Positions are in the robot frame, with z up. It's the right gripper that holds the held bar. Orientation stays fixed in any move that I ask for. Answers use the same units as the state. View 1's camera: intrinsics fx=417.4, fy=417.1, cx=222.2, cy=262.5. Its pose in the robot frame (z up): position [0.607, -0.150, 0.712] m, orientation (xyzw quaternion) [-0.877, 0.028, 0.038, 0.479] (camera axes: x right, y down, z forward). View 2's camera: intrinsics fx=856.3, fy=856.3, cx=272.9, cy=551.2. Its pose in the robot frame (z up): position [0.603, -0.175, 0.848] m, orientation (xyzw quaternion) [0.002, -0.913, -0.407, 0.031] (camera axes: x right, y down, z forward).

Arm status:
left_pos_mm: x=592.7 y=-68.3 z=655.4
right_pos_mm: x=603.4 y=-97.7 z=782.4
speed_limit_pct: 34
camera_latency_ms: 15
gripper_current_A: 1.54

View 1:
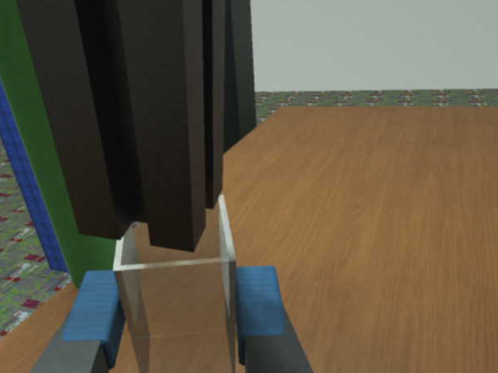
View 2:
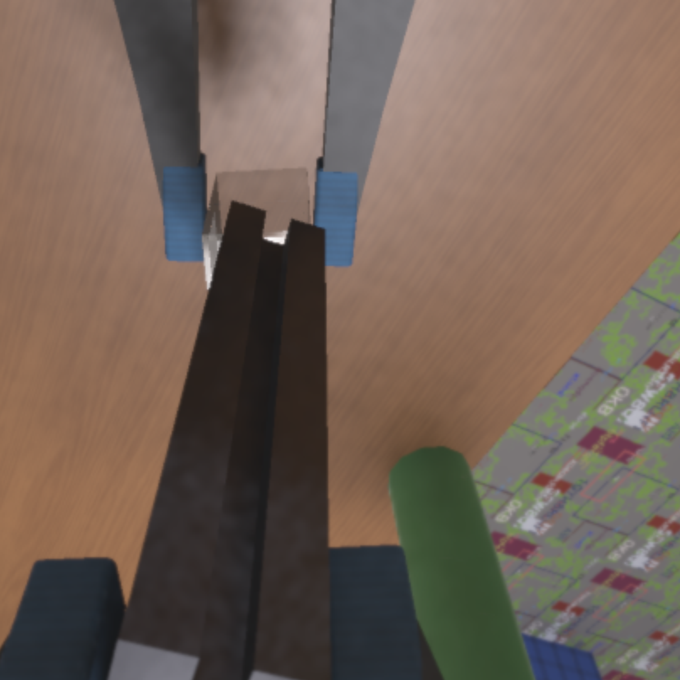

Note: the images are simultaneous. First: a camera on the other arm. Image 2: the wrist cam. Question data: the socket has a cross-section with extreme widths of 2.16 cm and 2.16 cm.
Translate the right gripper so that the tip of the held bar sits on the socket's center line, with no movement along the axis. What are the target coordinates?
x=604.9 y=-87.6 z=783.9

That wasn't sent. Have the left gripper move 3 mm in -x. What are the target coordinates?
x=589.7 y=-68.3 z=655.4

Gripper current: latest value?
1.54 A
